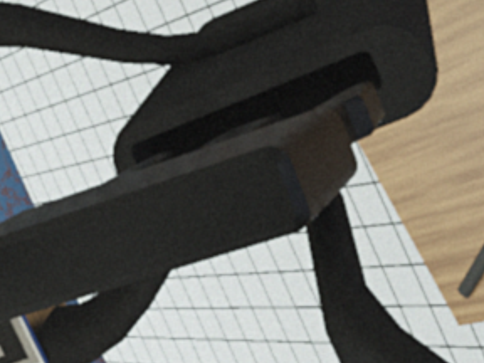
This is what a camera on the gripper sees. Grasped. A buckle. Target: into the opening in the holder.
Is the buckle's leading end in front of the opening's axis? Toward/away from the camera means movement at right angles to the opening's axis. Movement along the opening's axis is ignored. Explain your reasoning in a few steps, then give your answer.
Leading end at (262, 138), opening at (253, 117)
Gap along the axis ≈ 13.4 mm
Pushed straight in, it lands at (272, 110)
Its miss has a component of 13.5 px toward the viewer
Scale that way ≈ 6.72 px/mm
Offset = 13.5 / 6.72 = 2.0 mm
So: Yes
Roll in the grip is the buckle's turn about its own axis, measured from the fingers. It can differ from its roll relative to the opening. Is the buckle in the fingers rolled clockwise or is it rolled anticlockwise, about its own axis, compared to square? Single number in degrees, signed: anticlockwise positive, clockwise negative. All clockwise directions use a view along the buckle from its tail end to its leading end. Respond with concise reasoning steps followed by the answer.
Across its leading end, its midline runs from (255, 120) to (268, 155)
Square in the fingers, that would run from (262, 119) to (262, 156)
So it's rolled about 22° anticlockwise
So: 22
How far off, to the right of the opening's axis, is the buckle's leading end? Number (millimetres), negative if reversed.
2.1
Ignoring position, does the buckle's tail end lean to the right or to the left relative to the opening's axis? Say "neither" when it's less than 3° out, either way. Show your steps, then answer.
Leading end at (262, 138)
30 mm back along its center line: (177, 196)
If it were straight, that would be at (231, 221)
The difference has a component of 60.4 px to the left
At about 9.39 px/mm, that's 60.4 / 9.39 = 6.4 mm
Its tail end leans asin(6.4 / 30) = 12° that way, so its leading end points to the right
So: Left
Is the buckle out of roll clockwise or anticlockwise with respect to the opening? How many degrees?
Clockwise, 1°
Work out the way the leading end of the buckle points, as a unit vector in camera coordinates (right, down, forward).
[0.36, -0.10, 0.93]
